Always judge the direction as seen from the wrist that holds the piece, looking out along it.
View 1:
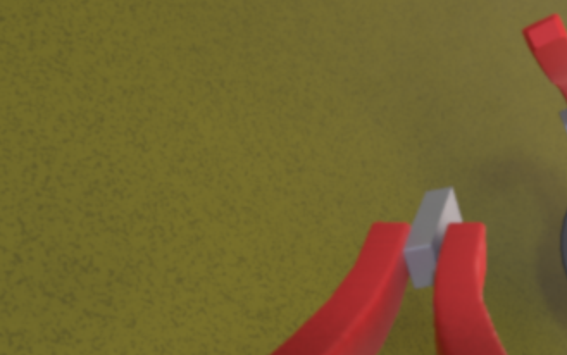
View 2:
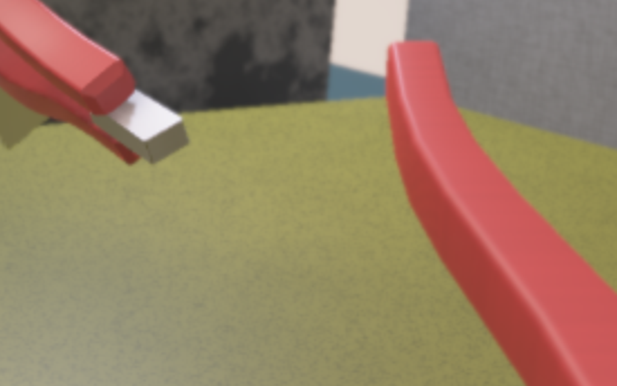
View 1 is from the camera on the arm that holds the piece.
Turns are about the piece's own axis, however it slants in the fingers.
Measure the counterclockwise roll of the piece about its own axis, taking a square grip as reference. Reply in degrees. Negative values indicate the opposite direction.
13
